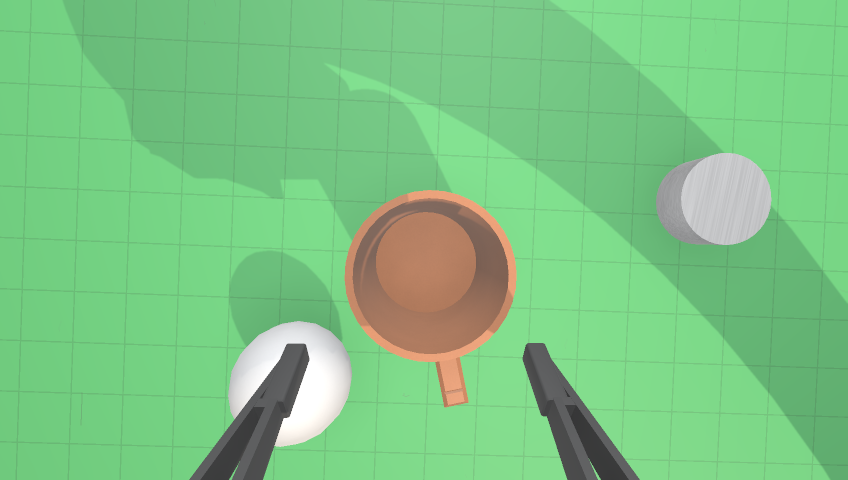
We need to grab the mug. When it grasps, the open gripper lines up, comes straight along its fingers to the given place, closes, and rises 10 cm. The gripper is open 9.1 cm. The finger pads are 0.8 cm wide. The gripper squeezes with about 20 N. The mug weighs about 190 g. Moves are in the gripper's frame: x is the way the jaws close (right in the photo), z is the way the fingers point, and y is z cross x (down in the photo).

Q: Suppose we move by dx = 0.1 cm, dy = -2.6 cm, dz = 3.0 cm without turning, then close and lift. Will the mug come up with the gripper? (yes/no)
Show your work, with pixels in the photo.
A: Open fingertips: (320, 260) and (518, 261)
Their height above the table: 7.5 cm
Way in: clear.
The fingers overlap it by 1.2 cm from their tips.
Width at the pads: 7.5 cm
Once gripped, the pads press on it head-on.
Weight: about 190 g
Center of mass: (429, 276)
The pads can hold that.
Answer: yes

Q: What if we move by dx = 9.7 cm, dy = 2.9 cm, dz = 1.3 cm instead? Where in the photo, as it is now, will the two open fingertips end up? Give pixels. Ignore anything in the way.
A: (518, 368) and (695, 368)

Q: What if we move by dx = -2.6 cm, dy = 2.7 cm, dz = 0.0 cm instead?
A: (260, 391) and (457, 390)

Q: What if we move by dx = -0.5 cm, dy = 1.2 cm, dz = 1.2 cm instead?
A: (309, 349) and (502, 348)

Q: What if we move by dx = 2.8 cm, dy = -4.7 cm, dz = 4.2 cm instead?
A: (379, 207) and (575, 208)

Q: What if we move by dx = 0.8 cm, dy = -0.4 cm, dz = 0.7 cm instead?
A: (331, 332) and (539, 332)

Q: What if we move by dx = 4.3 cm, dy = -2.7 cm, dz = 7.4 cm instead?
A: (412, 216) and (569, 218)

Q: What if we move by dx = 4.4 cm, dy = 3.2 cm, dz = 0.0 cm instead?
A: (412, 398) and (603, 397)

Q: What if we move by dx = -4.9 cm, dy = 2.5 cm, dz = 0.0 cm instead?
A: (209, 389) and (409, 388)
